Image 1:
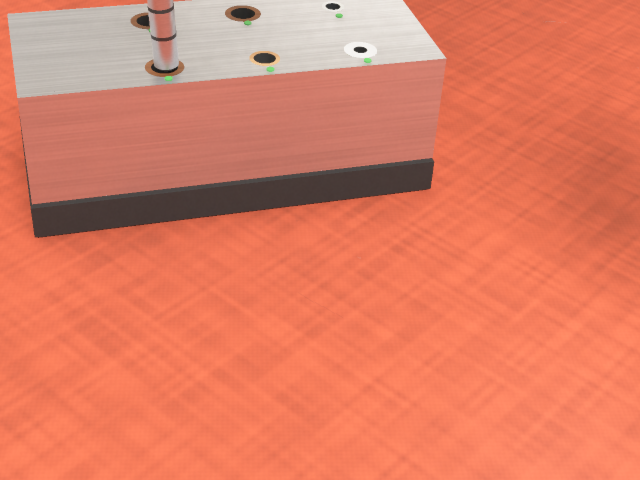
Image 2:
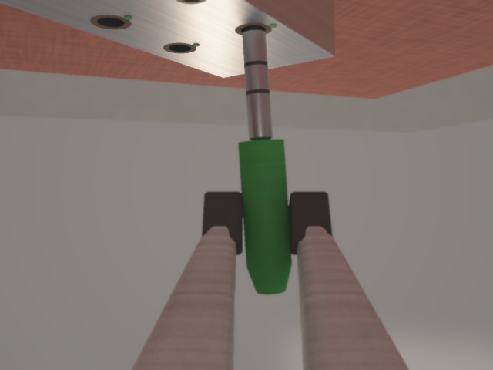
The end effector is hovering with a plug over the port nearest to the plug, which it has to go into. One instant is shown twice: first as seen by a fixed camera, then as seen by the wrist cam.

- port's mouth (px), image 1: [164, 67]
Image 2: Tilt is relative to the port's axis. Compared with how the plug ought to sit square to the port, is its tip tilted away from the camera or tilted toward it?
Toward it
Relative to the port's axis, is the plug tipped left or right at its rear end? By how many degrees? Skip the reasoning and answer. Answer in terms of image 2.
2 degrees right
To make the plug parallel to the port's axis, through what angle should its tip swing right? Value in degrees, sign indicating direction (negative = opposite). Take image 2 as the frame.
2
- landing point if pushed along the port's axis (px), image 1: [166, 67]
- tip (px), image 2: [253, 30]
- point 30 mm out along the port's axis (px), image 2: [256, 140]
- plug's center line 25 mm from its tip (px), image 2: [259, 122]
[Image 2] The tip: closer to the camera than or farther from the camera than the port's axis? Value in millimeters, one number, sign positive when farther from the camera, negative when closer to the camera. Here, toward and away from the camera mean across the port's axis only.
-0.6
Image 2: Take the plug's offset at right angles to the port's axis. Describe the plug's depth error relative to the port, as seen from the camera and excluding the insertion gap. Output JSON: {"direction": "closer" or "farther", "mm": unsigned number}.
{"direction": "closer", "mm": 0.6}
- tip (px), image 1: [166, 66]
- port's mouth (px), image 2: [253, 29]
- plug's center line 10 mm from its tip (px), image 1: [163, 31]
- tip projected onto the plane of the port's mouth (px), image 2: [253, 29]
